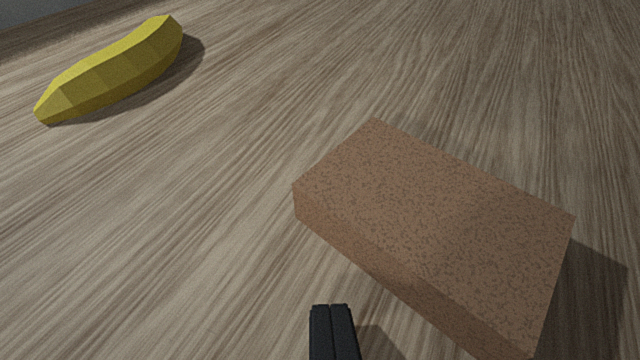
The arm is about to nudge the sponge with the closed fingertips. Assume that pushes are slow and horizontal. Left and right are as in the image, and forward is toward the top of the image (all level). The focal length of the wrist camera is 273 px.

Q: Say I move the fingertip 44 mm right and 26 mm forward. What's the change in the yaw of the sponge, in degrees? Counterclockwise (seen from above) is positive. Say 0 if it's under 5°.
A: 20
